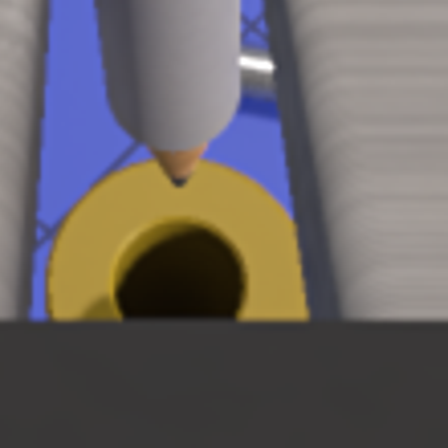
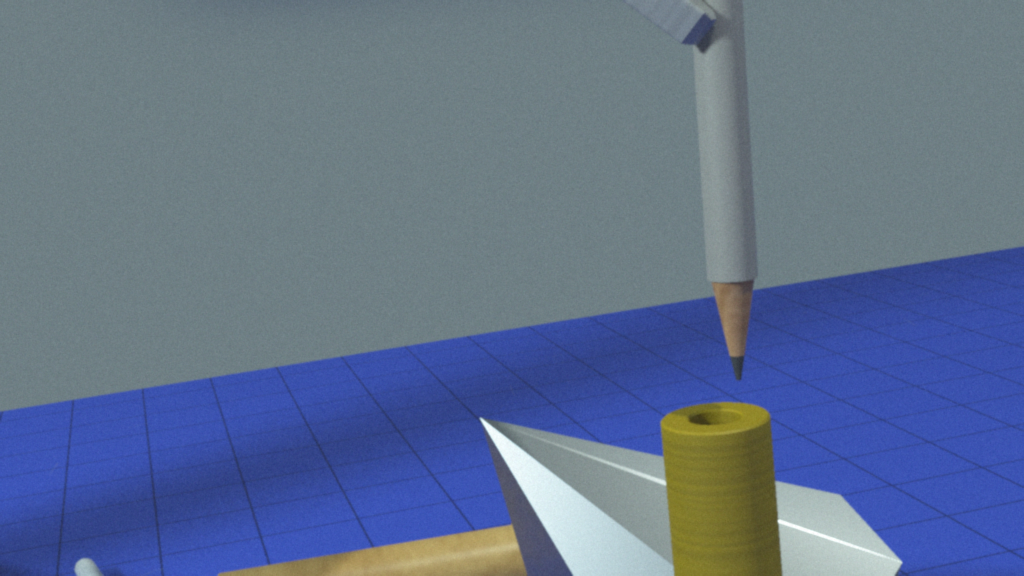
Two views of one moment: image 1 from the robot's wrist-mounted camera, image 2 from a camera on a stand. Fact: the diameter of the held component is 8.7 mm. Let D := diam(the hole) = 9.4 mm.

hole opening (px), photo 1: [178, 284]
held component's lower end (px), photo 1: [179, 182]
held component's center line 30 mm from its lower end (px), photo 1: [167, 12]
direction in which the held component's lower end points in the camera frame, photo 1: [0.05, 0.55, 0.84]
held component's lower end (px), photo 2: [738, 380]
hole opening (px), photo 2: [715, 416]
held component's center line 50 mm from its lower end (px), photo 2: [721, 91]
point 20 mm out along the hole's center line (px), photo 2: [705, 306]
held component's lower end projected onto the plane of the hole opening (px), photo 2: [741, 418]
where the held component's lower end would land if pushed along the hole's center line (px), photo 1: [177, 214]

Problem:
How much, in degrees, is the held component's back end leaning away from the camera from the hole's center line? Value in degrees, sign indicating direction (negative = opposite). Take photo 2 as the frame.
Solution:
2

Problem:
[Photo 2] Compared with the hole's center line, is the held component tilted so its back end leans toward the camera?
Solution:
no

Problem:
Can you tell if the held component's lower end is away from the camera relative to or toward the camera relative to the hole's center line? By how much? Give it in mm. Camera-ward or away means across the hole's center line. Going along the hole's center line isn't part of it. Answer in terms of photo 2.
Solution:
toward, 2.1 mm

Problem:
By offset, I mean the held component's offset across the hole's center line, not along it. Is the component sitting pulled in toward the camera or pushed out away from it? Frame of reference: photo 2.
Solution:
Pulled in toward the camera, 2.1 mm.

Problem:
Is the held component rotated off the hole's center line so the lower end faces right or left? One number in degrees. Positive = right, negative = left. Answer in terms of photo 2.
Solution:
-1

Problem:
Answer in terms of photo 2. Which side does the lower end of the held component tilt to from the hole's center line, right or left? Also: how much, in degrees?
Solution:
left, 1°

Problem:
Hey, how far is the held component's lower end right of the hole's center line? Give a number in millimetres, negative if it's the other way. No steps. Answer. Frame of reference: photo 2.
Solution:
4.6

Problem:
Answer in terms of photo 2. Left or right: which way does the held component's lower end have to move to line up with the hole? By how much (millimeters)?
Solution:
left, 4.6 mm
